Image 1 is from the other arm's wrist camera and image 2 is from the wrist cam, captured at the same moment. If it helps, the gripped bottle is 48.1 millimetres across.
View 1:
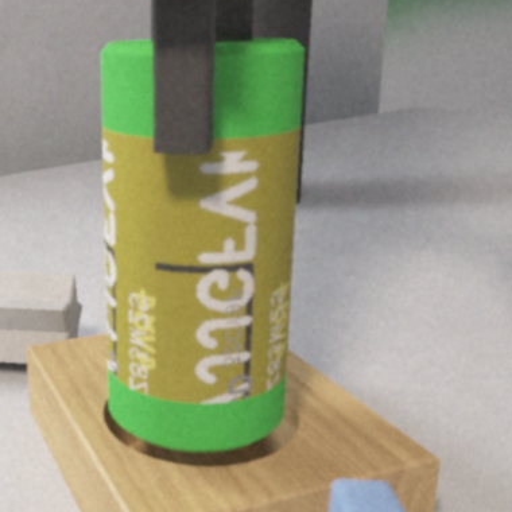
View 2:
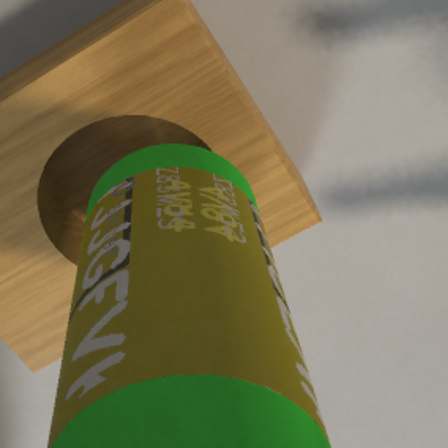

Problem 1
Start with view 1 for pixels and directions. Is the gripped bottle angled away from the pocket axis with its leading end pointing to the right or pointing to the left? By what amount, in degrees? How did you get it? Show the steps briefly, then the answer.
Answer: Leading end at [195, 407]
50 mm back along its center line: [198, 235]
If it were straight, that would be at [198, 235]
The difference has a component of 0.0 px to the right
At about 3.9 px/mm, that's 0.0 / 3.9 = 0.0 mm
Its rear end leans asin(0.0 / 50) = 0° that way
Final answer: 0°
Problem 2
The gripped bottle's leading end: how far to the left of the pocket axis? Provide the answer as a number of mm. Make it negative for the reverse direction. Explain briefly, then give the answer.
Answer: Leading end at [195, 407], pocket at [199, 410]
Gap along the axis ≈ 7.0 mm
Pushed straight in, it lands at [194, 430]
Its miss has a component of 4.4 px to the left
Scale that way ≈ 3.51 px/mm
Offset = 4.4 / 3.51 = 1.3 mm
Final answer: 1.3
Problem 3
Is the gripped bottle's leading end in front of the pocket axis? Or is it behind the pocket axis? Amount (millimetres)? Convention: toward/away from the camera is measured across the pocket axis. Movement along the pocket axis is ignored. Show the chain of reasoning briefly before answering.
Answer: View 1: leading end at [195, 407], pocket at [199, 410]
View 2: leading end at [171, 216], pocket at [133, 203]
Let g be the gap along the axis, d the offset away from view 1's camera, and s the offset to the right in view 1
s ≈ -1.3 mm
In view 1 it looks 0.7 mm out along the axis: 0.87 g + 0.49 d = 0.7
In view 2 it looks 11.0 mm across the axis (right is positive): -0.99 d - 0.15 s = 11.0
Solving: g = 7.0 mm, d = -10.9 mm
Final answer: In front, 10.9 mm
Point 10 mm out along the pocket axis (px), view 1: [200, 380]
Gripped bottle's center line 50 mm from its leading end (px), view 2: [180, 352]
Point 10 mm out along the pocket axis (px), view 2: [133, 222]
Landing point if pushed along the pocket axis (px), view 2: [171, 202]
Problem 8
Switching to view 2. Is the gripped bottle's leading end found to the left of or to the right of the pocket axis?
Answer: Right
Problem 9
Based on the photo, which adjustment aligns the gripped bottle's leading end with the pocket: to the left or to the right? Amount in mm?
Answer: Left, 11.0 mm
